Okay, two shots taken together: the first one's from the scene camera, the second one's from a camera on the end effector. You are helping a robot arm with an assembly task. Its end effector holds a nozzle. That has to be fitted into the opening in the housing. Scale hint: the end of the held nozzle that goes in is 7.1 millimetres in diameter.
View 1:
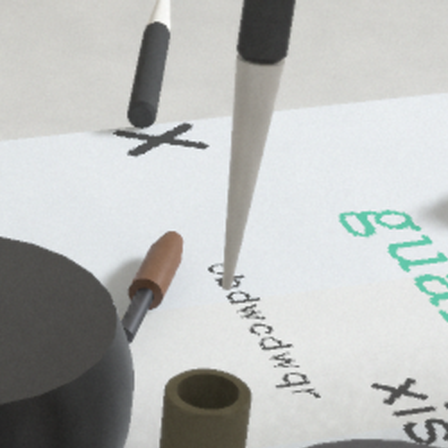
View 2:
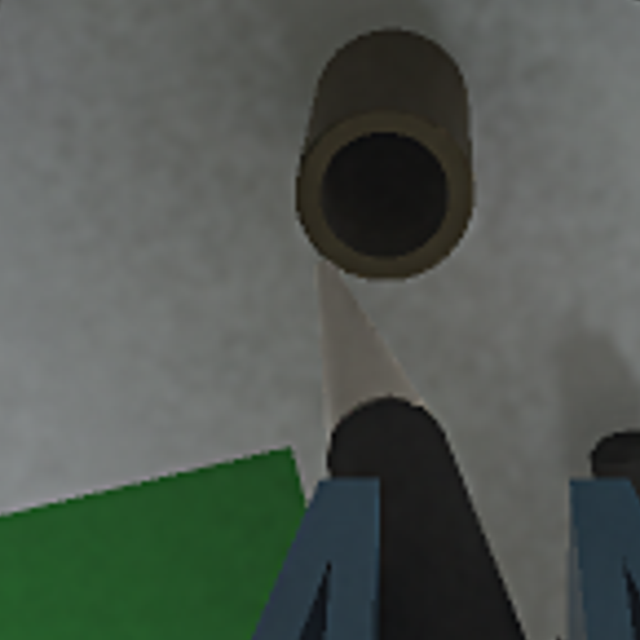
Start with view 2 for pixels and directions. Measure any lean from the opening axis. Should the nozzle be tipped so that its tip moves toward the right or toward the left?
Its tip should move toward the right.

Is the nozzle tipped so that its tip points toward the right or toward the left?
Its tip points toward the left.

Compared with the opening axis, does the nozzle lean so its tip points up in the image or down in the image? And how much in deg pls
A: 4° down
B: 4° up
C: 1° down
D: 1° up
B

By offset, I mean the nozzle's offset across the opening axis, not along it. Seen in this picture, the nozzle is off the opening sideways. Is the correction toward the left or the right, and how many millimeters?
Toward the right, 3.9 mm

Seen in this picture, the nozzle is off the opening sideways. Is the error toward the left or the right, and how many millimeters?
Toward the left, 3.9 mm

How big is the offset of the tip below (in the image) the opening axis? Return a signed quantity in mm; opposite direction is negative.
0.5

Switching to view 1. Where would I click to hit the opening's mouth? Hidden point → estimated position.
(208, 391)

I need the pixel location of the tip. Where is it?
(226, 288)

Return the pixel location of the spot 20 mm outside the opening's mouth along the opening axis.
(219, 285)

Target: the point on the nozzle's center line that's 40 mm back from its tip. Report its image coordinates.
(265, 28)

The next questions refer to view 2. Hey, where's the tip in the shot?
(325, 269)

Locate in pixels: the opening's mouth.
(384, 195)

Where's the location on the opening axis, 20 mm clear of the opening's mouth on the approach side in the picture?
(379, 256)

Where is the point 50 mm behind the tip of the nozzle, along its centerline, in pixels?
(418, 547)

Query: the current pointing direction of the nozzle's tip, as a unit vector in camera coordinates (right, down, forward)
[-0.14, -0.26, 0.96]

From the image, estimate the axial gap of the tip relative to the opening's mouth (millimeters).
21.8 mm

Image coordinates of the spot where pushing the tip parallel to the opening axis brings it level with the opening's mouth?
(335, 202)

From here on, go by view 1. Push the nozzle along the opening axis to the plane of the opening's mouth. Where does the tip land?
(214, 405)
